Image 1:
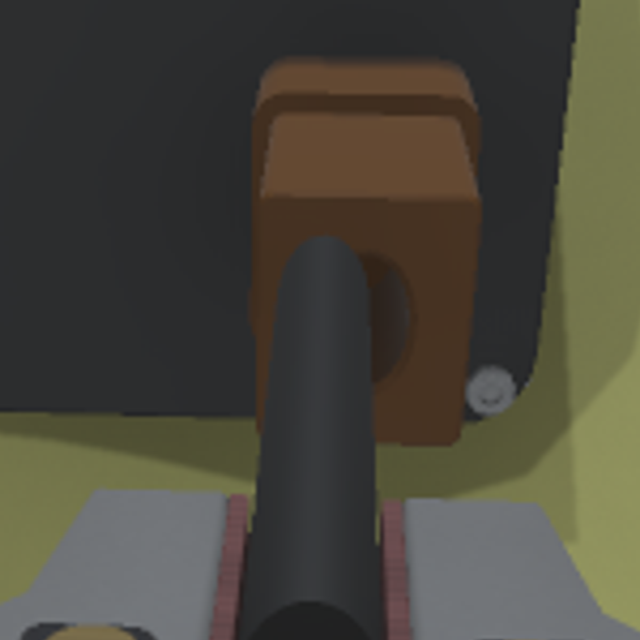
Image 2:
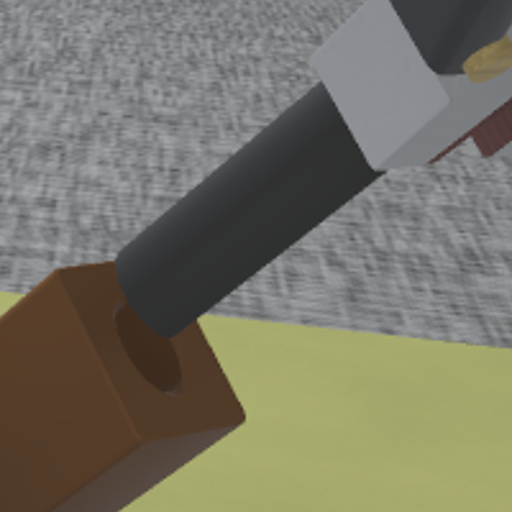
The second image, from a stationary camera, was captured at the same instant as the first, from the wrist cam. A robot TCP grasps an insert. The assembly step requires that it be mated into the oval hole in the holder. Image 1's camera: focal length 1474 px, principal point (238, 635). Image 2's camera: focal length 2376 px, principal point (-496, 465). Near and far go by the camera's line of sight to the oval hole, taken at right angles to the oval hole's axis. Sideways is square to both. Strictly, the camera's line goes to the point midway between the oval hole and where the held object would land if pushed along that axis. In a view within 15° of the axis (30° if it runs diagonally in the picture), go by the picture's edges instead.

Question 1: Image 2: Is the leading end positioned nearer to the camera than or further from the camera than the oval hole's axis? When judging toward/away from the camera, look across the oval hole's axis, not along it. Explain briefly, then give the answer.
Image 2: leading end at (148, 292), oval hole at (152, 344)
Image 1: leading end at (322, 305), oval hole at (363, 325)
Let g be the gap along the axis, d the offset away from image 2's camera, and s the offset downward in image 2
s ≈ -5.1 mm
In image 2 it looks 3.4 mm out along the axis: 0.79 g + 0.62 d + 0.01 s = 3.4
In image 1 it looks -3.5 mm across the axis (right is positive): 0.96 d + 0.27 s = -3.5
Solving: g = 6.1 mm, d = -2.2 mm
Answer: Nearer
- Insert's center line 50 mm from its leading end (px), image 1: (311, 614)
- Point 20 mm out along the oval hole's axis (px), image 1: (366, 417)
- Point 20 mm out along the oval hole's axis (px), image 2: (265, 255)
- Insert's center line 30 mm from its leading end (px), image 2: (326, 147)
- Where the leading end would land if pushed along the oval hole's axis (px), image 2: (115, 319)
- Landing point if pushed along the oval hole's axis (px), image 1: (323, 281)
